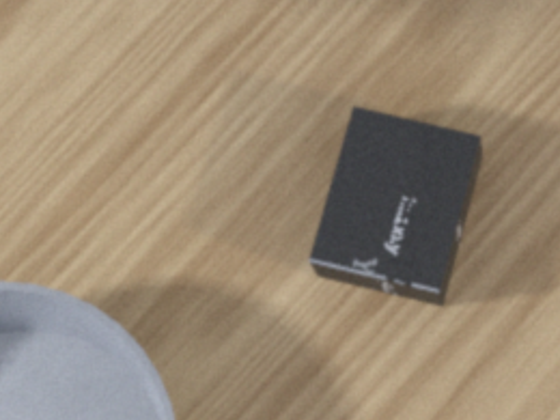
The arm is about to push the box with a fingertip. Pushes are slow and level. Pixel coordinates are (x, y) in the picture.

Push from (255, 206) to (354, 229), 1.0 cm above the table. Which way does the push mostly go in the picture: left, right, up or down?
right

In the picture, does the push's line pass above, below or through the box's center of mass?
Below it

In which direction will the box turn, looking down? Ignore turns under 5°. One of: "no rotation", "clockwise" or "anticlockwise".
anticlockwise
